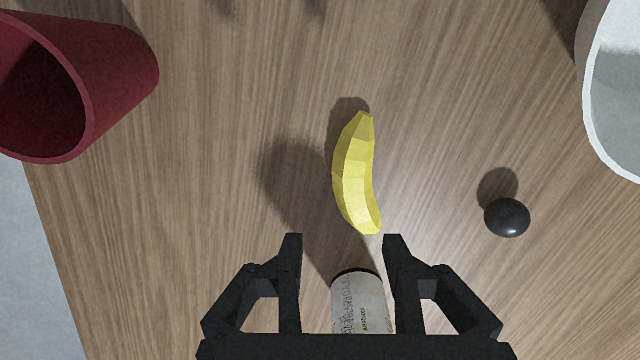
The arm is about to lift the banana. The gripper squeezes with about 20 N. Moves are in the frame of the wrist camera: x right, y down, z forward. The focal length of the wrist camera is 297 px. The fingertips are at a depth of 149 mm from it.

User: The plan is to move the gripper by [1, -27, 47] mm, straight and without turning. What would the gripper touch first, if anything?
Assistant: Nothing

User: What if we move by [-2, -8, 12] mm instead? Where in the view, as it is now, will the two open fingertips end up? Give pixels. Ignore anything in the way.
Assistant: [301, 223] and [375, 223]

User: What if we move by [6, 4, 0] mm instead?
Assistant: [314, 248] and [393, 249]

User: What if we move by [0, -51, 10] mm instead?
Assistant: [303, 143] and [378, 143]

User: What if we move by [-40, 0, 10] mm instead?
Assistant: [229, 238] and [303, 238]
